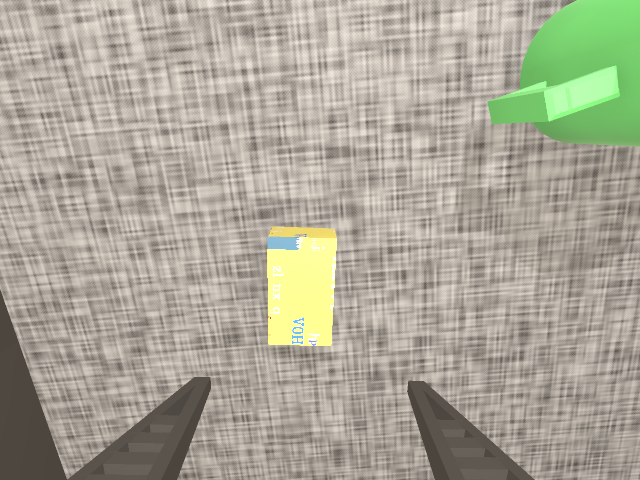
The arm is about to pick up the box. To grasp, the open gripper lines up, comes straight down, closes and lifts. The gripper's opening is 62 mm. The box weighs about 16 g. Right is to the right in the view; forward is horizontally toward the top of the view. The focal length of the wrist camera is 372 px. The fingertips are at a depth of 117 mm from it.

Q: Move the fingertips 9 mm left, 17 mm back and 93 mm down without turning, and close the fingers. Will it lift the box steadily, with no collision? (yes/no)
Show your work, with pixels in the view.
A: Open fingertips: (242, 301) and (352, 304)
Their height above the table: 34 mm
Way in: clear.
Between the pads: nothing. They close 10 mm short of it.
Answer: no
